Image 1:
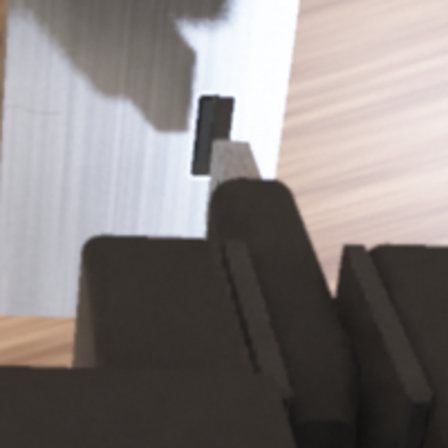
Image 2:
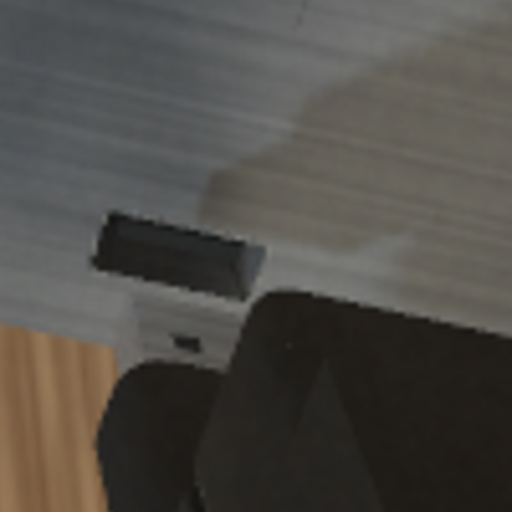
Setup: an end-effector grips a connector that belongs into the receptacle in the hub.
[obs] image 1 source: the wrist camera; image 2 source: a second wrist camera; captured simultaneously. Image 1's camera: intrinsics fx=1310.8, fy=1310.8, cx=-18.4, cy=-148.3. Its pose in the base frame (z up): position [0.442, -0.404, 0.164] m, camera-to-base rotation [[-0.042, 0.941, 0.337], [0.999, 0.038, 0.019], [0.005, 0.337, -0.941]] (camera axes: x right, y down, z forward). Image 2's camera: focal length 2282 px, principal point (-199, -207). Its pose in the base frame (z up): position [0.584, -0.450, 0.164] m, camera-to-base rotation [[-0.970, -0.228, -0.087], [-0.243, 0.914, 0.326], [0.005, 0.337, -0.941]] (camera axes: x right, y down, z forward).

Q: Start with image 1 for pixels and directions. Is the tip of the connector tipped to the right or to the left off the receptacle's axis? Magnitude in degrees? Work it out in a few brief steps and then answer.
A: Tip at (226, 180)
30 mm back along its center line: (279, 347)
If it were straight, that would be at (279, 347)
The difference has a component of 0.0 px to the right
At about 9.76 px/mm, that's 0.0 / 9.76 = 0.0 mm
Its tail end leans asin(0.0 / 30) = 0° that way
Answer: 0 degrees
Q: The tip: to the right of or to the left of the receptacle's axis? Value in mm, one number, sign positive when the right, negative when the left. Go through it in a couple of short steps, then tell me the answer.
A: Tip at (226, 180), receptacle at (212, 136)
Gap along the axis ≈ 10.2 mm
Pushed straight in, it lands at (212, 136)
Its miss has a component of 0.2 px to the left
Scale that way ≈ 7.62 px/mm
Offset = 0.2 / 7.62 = 0.0 mm
Answer: 0.0
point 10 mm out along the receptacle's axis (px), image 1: (226, 179)
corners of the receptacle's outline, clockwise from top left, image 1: (198, 93), (236, 95), (226, 177), (189, 176)
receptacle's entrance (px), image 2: (178, 257)
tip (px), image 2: (200, 332)
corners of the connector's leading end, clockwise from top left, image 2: (128, 288), (290, 323), (270, 376), (110, 341)
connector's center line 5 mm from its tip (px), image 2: (212, 373)
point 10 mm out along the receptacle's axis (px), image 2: (200, 331)
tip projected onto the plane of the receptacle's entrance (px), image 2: (177, 256)
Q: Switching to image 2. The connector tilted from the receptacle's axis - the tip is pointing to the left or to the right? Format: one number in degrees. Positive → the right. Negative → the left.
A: 0
